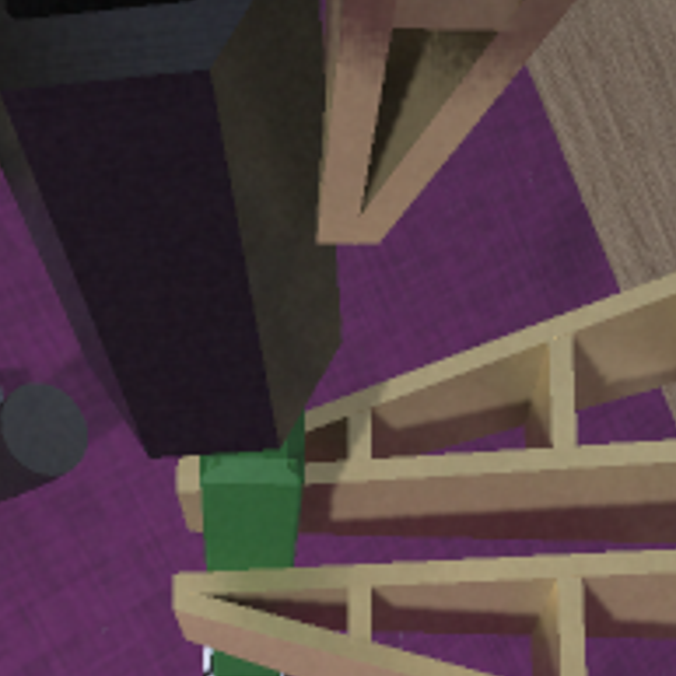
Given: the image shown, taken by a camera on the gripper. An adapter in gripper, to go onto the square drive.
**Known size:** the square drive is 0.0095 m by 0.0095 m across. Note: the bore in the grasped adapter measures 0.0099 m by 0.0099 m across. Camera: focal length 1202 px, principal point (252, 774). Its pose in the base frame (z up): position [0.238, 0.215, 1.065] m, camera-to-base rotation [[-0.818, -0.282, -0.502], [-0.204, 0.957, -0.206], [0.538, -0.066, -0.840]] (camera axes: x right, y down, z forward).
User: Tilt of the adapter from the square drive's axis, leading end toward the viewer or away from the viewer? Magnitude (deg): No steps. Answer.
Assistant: Toward, 1°

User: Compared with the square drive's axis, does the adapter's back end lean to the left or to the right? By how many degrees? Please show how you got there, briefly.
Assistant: Leading end at (213, 353)
30 mm back along its center line: (137, 54)
If it were straight, that would be at (203, 56)
The difference has a component of 65.7 px to the left
At about 18.03 px/mm, that's 65.7 / 18.03 = 3.6 mm
Its back end leans asin(3.6 / 30) = 7° that way, so its leading end points to the right
Answer: Left, 7°

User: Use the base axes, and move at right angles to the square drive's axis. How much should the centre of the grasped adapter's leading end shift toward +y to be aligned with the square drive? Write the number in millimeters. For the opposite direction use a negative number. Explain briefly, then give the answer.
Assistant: Move to the right ≈ 3.3 mm, along [-0.82, -0.21, 0.53]
Move away from the viewer ≈ 0.2 mm, along [0.18, -0.98, -0.11]
y: 3.3 × -0.21 + 0.2 × -0.98 = -0.9 mm
Answer: -0.9

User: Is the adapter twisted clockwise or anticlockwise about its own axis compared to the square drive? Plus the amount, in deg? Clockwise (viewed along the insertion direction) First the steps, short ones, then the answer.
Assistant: Across its leading end, its midline runs from (95, 363) to (334, 344)
Matched to the square drive, that would run from (95, 359) to (334, 348)
So it's rolled about 2° anticlockwise
Answer: Anticlockwise, 2°

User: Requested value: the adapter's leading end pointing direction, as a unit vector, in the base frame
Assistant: [-0.64, -0.02, -0.77]

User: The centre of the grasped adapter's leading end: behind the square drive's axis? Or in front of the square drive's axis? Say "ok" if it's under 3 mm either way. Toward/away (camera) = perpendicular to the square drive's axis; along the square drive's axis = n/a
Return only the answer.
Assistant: ok

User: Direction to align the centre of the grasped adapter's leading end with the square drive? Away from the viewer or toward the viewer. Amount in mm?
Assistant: Away, 0.2 mm

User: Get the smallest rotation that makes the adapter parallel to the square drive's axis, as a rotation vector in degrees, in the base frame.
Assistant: [1, -7, 0]

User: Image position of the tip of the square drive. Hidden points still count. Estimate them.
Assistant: (253, 426)

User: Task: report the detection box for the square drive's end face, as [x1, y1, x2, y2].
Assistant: [208, 385, 297, 467]

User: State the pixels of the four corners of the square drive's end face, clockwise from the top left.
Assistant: (210, 385), (297, 387), (296, 467), (208, 465)

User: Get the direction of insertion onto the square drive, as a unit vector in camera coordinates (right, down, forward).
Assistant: [-0.01, 0.21, 0.98]

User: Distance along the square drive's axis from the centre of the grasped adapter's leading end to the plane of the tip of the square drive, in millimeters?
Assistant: 12.1 mm

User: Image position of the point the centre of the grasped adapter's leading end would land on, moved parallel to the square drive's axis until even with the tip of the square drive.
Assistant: (216, 428)

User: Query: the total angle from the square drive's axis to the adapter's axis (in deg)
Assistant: 7°
